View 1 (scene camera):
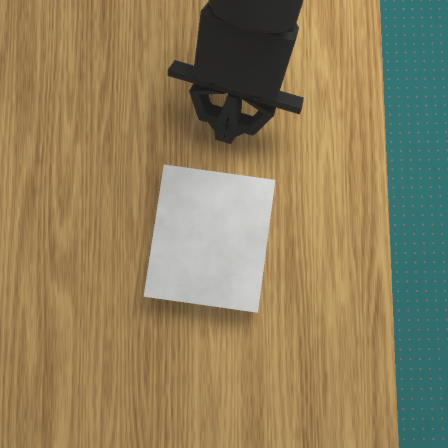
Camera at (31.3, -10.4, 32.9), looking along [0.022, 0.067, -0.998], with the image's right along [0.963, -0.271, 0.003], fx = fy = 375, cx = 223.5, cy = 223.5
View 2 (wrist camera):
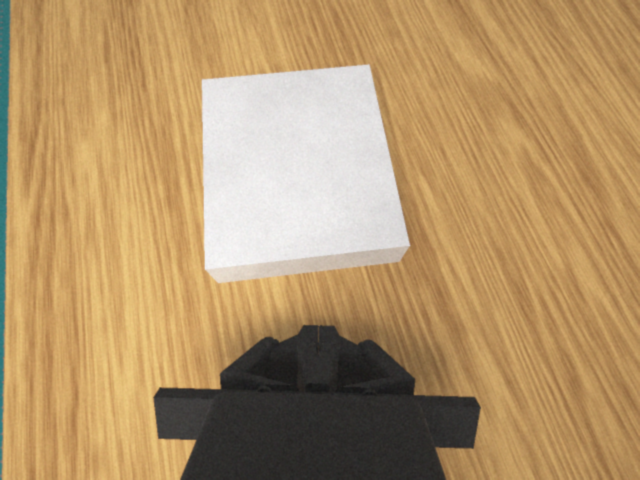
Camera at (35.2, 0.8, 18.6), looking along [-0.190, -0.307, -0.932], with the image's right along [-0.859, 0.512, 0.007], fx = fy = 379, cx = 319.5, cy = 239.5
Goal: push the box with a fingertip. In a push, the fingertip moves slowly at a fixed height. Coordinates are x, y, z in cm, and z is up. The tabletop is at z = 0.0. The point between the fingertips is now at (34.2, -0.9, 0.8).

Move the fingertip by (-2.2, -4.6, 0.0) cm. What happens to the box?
It slides along with almost no turn.

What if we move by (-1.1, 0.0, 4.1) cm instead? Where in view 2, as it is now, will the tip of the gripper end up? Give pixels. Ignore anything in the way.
(345, 312)

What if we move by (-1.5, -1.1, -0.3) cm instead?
(334, 304)
